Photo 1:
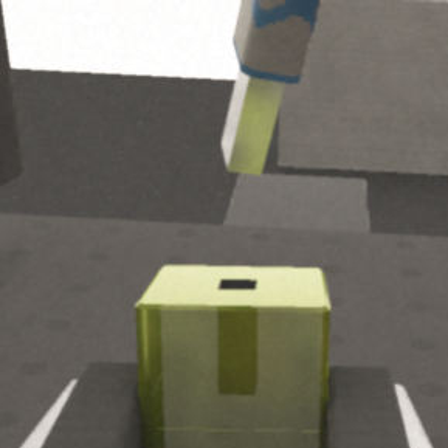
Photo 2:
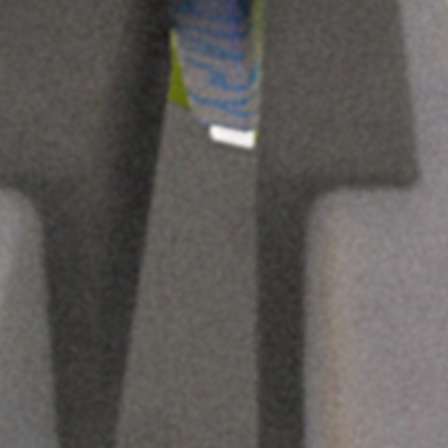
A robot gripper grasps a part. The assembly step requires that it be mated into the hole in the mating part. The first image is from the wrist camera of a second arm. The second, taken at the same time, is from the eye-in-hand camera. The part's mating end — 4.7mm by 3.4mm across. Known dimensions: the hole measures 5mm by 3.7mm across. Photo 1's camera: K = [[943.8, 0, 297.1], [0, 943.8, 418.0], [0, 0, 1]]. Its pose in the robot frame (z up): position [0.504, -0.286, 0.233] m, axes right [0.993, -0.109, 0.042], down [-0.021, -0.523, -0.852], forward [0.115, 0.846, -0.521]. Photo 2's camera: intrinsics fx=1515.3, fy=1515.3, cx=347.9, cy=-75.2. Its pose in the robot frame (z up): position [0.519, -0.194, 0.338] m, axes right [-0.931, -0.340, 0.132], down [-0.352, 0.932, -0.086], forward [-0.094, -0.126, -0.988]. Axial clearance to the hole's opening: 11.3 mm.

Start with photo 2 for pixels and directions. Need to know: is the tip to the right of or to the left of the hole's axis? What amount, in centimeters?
Left, 0.25 cm
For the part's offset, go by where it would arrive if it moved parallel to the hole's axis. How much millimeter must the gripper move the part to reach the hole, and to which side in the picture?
2.5 mm to the right
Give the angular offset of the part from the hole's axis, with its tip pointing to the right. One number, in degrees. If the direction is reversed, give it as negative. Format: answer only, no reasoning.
+1
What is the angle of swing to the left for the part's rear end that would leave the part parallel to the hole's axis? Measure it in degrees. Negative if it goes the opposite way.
-1
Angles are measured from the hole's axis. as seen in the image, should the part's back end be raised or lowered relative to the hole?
it should be lowered.
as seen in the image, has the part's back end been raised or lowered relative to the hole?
it's been raised.
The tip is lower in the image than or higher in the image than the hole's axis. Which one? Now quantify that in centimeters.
Lower, 0.48 cm
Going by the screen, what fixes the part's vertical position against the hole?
Bring it higher
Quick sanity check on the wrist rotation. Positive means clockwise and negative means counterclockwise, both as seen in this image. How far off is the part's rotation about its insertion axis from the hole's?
-14°
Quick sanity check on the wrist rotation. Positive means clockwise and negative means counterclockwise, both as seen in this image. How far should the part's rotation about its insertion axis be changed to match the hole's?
14°
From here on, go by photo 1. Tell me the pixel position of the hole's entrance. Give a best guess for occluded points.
(237, 284)
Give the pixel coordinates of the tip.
(240, 160)
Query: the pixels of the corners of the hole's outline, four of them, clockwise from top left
(220, 278), (257, 279), (255, 290), (217, 289)
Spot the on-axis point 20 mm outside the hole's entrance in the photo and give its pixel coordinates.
(237, 67)
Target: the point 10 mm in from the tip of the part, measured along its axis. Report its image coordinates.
(263, 66)
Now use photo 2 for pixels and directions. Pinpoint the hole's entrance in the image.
(266, 39)
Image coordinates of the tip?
(239, 117)
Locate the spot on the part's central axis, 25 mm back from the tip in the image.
(227, 24)
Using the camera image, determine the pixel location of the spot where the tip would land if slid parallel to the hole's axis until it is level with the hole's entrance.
(240, 89)
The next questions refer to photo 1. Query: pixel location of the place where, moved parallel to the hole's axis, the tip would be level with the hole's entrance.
(240, 273)
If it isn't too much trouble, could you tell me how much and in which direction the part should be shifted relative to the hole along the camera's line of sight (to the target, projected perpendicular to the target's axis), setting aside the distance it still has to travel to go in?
5.4 mm toward the camera
